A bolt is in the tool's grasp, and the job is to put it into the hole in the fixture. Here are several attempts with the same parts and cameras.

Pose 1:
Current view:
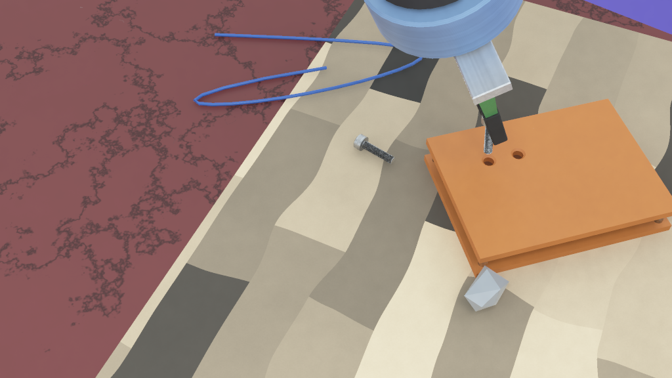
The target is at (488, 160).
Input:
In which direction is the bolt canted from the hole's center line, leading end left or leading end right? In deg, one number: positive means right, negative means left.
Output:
6

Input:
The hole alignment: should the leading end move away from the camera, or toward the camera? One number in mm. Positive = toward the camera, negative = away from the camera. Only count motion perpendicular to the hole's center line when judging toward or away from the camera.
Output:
-1

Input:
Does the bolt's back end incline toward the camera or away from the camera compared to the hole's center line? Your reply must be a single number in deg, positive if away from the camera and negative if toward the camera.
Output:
7

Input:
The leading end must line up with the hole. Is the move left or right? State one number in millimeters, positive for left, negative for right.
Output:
-2

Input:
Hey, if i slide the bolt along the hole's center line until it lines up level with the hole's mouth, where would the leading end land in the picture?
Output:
(485, 161)

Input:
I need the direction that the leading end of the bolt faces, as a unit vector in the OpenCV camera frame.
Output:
[0.08, 0.70, 0.70]

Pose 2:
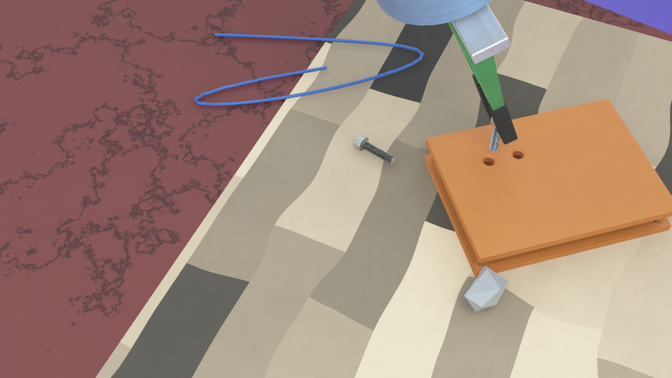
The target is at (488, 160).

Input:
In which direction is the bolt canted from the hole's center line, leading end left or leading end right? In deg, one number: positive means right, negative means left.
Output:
-1

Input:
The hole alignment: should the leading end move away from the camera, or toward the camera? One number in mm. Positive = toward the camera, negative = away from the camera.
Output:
5

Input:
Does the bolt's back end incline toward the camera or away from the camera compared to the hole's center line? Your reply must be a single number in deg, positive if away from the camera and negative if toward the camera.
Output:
1

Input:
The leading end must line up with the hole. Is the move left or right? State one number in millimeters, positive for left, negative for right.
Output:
1

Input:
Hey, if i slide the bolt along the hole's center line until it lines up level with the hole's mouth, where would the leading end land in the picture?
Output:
(491, 154)

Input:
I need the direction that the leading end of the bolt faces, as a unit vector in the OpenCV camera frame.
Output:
[0.00, 0.62, 0.79]

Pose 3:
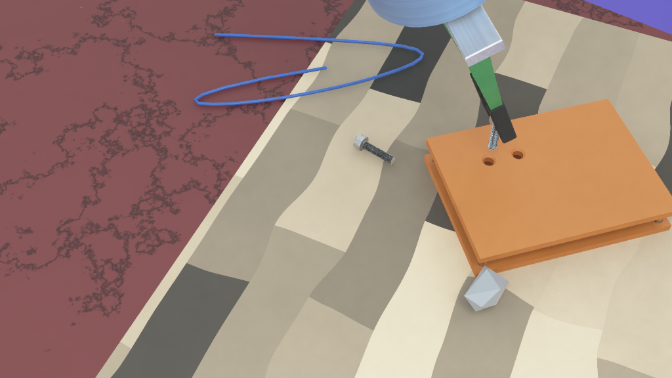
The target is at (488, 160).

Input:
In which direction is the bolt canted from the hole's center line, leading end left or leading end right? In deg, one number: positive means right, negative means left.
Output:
0

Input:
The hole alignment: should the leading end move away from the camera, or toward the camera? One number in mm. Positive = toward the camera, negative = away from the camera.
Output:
0

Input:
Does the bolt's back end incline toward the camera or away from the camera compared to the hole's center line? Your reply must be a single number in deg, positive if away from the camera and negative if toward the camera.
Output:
0

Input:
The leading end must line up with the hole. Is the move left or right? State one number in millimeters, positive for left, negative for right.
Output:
0

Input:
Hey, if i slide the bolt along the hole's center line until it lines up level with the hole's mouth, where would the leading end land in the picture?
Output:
(489, 160)

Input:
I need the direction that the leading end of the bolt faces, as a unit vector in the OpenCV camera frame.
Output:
[0.01, 0.60, 0.80]

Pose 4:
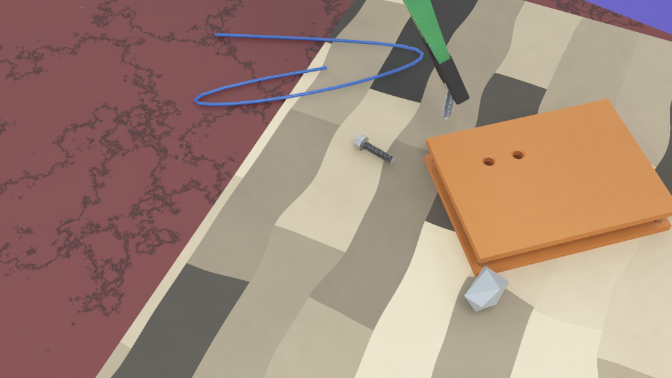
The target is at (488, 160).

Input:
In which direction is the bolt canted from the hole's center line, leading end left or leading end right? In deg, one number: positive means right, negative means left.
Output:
-3

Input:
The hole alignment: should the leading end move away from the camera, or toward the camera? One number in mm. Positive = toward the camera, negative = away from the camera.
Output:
18

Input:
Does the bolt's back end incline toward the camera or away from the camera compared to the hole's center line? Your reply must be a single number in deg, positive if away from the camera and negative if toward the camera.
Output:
7

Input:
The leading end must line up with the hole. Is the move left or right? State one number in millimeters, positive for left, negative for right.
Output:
-29

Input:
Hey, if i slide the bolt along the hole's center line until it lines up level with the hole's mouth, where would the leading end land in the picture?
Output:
(444, 129)

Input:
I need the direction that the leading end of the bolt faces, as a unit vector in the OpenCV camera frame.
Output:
[-0.07, 0.68, 0.73]

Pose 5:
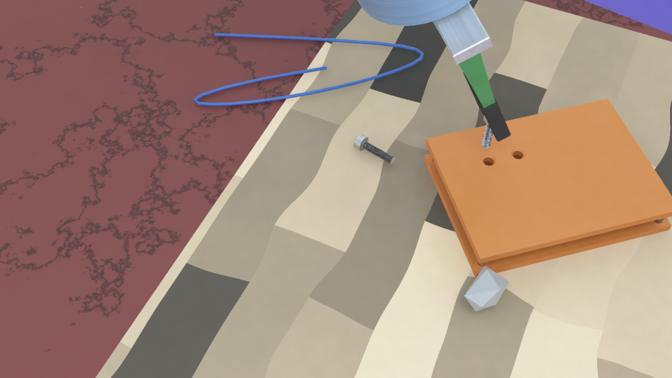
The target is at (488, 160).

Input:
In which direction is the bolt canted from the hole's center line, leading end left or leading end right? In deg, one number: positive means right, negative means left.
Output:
-1

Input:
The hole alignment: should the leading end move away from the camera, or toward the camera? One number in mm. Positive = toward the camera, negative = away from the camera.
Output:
2

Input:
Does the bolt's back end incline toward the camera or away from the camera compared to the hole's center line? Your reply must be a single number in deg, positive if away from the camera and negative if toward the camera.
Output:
0

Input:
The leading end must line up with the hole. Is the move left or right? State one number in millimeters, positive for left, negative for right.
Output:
-4

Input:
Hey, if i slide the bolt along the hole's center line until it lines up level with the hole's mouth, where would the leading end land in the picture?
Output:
(483, 157)

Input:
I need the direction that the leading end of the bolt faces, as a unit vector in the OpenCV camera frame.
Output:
[-0.01, 0.59, 0.81]

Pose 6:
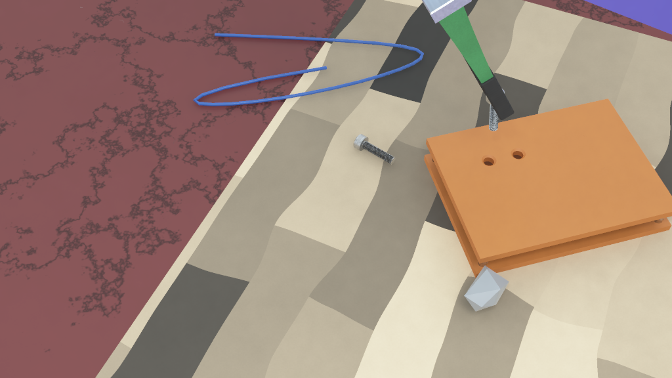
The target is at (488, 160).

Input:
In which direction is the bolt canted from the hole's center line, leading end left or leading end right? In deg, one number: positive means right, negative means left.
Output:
6

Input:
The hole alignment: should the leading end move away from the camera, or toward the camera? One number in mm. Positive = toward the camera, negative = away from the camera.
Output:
-1

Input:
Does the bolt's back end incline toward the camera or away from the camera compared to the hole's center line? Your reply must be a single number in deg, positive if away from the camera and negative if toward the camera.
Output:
2

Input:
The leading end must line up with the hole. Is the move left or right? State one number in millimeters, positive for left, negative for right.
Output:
-1

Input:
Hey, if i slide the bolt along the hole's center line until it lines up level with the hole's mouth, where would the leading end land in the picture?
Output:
(486, 161)

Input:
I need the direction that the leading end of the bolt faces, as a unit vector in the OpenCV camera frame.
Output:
[0.11, 0.64, 0.76]

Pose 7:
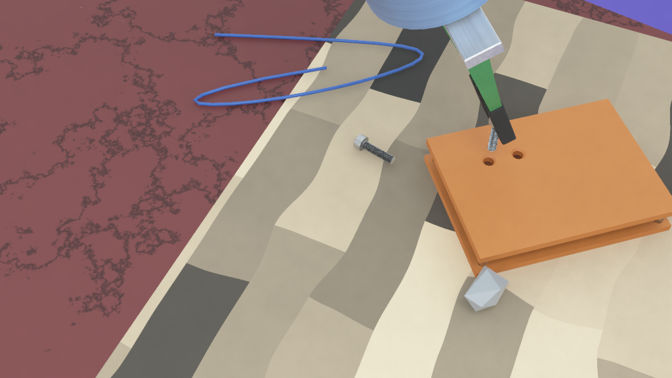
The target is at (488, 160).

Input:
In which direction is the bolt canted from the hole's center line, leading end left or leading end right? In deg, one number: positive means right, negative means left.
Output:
0

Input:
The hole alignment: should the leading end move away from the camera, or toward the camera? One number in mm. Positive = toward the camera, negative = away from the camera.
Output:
0

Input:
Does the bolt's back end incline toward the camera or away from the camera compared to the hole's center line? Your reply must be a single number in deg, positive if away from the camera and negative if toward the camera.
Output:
0

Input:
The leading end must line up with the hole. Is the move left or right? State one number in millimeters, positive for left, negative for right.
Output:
0

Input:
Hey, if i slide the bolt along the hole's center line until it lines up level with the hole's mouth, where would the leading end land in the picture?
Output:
(488, 160)

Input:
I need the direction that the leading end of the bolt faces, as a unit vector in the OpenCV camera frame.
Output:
[0.01, 0.60, 0.80]

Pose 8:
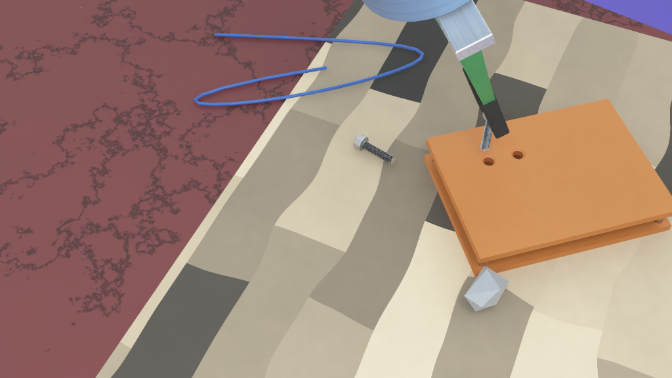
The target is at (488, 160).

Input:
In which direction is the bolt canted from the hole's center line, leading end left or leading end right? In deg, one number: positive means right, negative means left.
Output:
0

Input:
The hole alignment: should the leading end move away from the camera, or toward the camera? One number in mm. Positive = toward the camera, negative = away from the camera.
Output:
-2

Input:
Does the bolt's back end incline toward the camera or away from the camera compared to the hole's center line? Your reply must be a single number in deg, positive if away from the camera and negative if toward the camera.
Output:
11

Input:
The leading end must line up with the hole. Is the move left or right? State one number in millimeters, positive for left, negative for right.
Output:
-4

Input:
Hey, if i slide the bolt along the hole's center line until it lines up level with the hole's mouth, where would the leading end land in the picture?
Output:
(481, 161)

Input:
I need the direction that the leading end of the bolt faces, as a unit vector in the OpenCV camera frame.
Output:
[-0.04, 0.74, 0.67]
